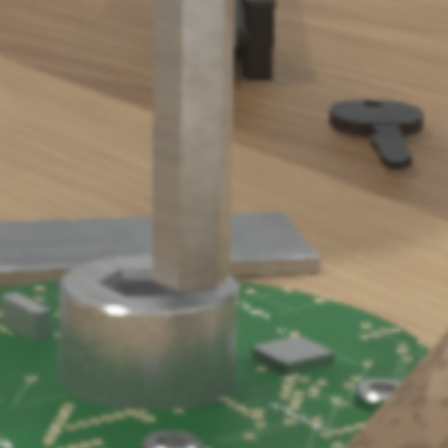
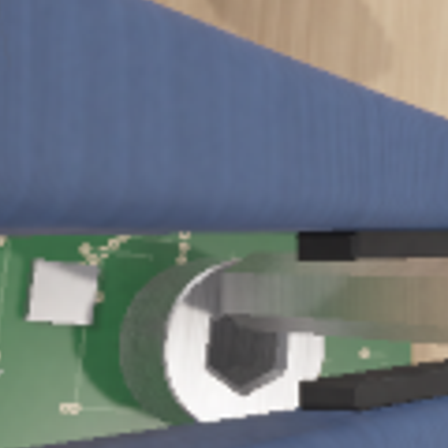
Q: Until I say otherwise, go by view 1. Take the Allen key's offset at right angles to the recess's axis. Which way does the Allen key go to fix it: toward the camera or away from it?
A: Away from the camera, 5 mm.
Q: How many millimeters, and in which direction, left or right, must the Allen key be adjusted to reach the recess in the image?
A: 5 mm, left
